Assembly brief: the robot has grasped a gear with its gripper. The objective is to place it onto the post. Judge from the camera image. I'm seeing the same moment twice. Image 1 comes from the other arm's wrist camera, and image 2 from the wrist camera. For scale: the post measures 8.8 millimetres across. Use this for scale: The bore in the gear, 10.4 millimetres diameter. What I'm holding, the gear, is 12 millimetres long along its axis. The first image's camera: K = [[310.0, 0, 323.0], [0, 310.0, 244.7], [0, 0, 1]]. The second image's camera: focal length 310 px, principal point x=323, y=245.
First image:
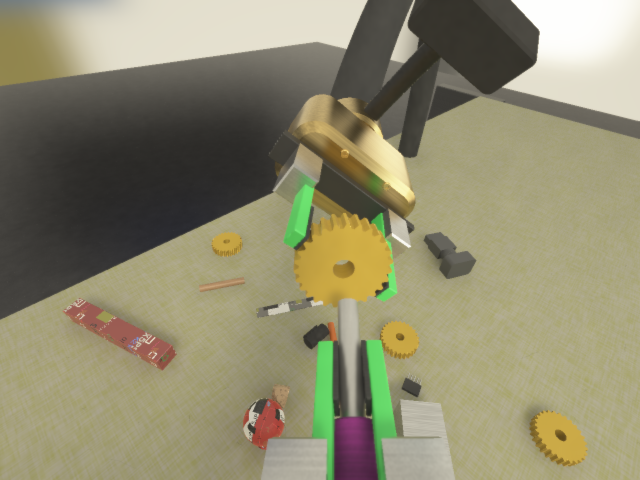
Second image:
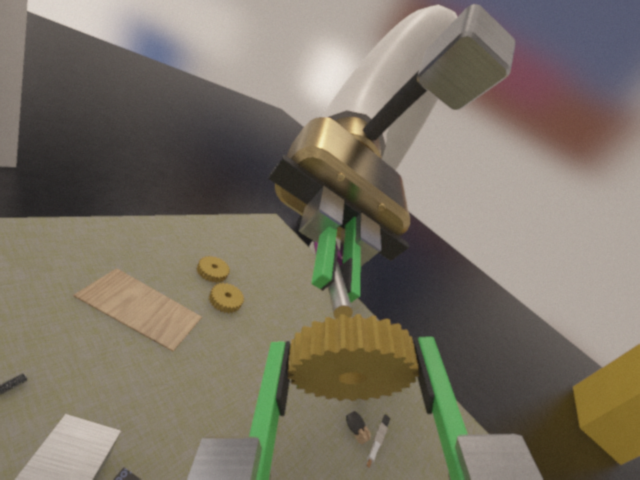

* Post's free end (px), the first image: x=347, y=303
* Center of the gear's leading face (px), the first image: x=343, y=269
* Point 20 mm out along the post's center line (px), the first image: x=345, y=265
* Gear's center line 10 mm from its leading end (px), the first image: x=341, y=258
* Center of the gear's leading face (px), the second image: x=351, y=347
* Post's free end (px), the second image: x=343, y=313
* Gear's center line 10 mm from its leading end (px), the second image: x=352, y=372
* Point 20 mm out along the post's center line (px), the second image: x=351, y=345
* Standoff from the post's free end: 19.0 mm
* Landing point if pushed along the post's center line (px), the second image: x=343, y=316
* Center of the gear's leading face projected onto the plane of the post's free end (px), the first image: x=345, y=305
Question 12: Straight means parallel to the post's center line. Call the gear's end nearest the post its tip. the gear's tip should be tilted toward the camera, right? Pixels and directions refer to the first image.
no
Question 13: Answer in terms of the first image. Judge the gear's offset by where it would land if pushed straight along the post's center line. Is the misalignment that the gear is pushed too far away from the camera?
Yes
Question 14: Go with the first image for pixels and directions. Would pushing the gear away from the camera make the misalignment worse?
Yes
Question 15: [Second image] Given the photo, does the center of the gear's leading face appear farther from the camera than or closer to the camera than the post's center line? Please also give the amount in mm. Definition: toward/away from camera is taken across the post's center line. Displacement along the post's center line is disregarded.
Farther, 1.6 mm
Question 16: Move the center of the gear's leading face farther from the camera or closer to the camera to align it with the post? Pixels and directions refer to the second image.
Closer
